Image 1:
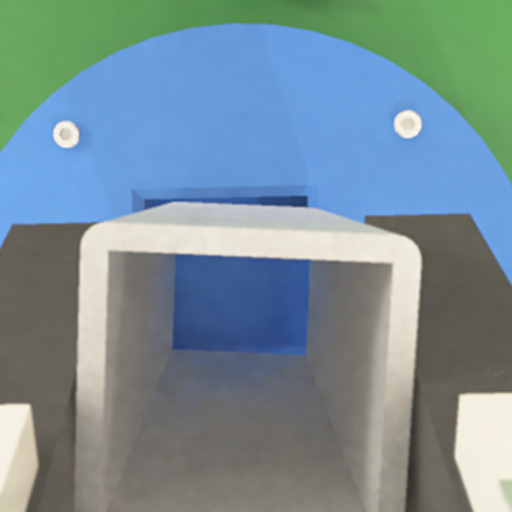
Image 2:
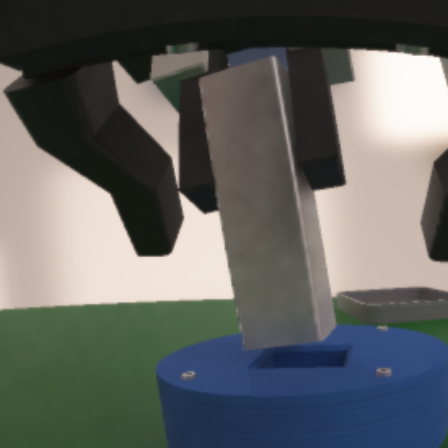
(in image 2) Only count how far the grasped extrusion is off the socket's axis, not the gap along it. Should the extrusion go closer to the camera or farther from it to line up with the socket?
Closer
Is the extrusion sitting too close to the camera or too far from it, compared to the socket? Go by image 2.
Too far
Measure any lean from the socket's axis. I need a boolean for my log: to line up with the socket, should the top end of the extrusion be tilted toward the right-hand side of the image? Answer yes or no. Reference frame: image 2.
yes
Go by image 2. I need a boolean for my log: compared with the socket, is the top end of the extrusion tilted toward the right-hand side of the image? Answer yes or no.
no
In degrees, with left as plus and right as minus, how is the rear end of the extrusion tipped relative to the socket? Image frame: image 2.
+6.0°
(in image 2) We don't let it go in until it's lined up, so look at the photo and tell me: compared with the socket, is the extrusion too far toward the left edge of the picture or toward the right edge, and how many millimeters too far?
Toward the left edge, 3.7 mm
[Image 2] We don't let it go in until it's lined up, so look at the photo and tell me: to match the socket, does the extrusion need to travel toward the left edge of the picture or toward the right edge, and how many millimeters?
Toward the right edge, 3.7 mm
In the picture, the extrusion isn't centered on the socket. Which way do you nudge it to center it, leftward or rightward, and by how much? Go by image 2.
Rightward, 3.7 mm
